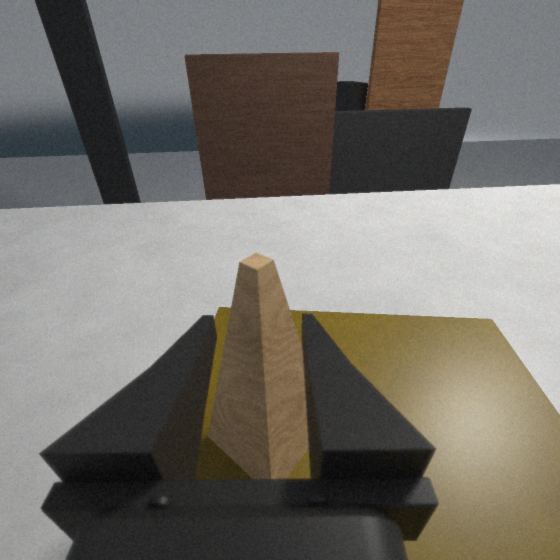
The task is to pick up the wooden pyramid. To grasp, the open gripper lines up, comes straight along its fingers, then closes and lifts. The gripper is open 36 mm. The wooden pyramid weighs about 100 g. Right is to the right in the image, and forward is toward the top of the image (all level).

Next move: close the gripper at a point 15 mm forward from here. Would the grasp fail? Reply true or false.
true
